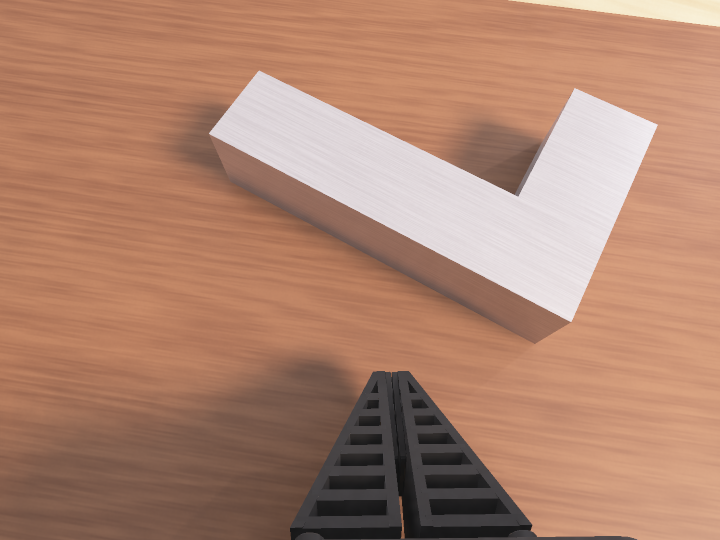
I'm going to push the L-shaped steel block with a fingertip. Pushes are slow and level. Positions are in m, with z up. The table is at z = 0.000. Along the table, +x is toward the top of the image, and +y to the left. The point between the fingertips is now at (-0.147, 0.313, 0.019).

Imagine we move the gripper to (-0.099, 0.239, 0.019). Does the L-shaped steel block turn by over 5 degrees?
Yes

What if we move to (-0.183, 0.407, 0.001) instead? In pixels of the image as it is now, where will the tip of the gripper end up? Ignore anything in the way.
(47, 528)
